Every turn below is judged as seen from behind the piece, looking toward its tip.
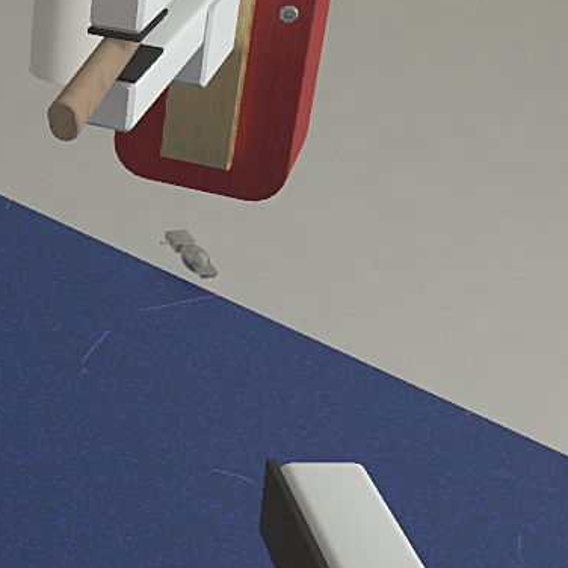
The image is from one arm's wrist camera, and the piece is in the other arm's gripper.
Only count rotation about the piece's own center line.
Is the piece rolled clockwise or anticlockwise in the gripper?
clockwise
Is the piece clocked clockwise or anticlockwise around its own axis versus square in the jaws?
clockwise
